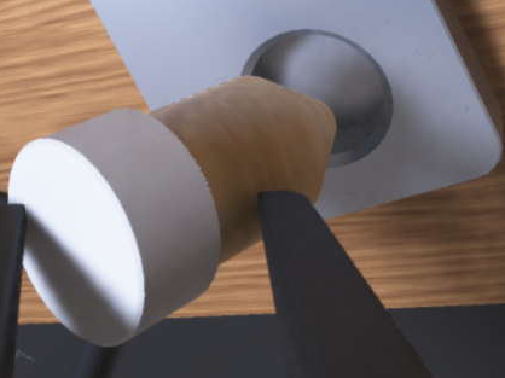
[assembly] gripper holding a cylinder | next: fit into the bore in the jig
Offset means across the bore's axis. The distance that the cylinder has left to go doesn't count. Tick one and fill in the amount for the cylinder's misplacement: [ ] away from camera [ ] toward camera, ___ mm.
Toward camera, 1.6 mm

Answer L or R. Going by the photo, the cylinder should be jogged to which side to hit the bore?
L

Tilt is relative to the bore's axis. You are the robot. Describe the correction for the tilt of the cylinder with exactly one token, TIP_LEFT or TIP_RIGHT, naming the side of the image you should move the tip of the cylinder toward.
TIP_LEFT

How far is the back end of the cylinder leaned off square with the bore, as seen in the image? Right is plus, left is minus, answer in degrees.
-28°
